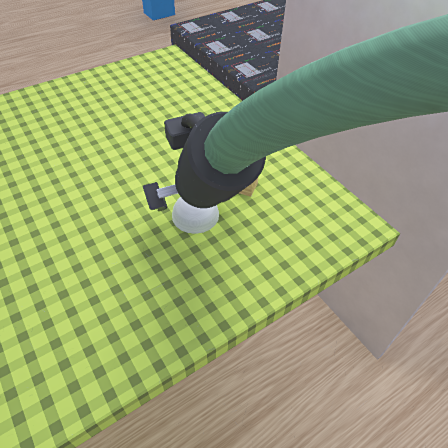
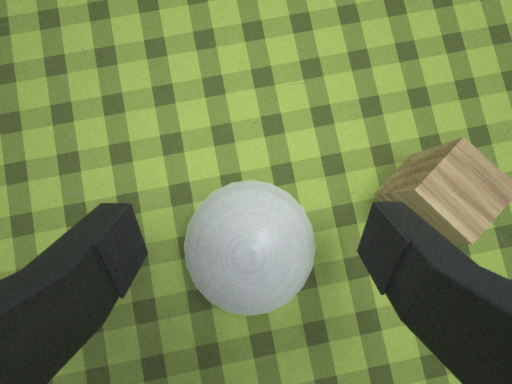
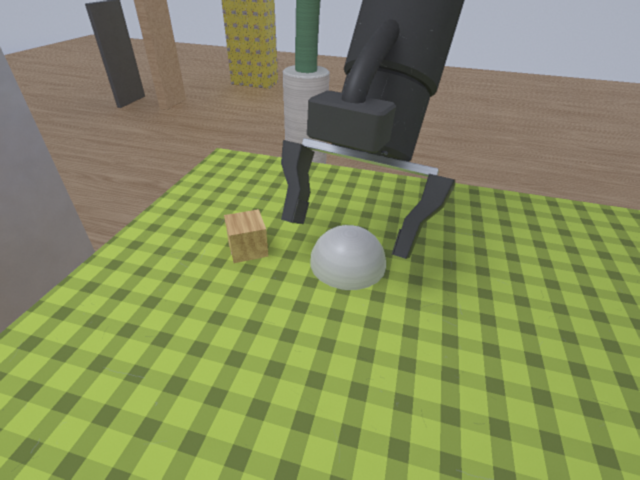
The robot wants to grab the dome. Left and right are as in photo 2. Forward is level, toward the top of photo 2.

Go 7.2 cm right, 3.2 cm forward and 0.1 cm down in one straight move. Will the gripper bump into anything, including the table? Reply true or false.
true
